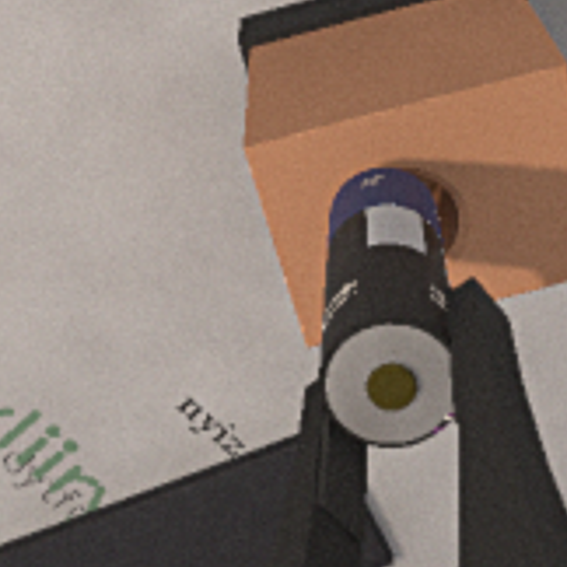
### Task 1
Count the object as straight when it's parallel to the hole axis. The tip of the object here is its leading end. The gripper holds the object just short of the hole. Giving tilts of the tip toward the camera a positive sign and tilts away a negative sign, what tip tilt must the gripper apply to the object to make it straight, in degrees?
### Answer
+6°
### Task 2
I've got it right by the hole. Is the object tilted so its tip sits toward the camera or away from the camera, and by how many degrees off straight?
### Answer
Tip away from the camera, 6°
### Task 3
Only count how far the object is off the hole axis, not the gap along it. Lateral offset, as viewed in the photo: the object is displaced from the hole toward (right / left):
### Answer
Left
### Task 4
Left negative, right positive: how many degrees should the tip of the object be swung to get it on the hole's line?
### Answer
-2°
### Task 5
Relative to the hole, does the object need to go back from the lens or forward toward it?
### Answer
Back from the lens, 5.6 mm.
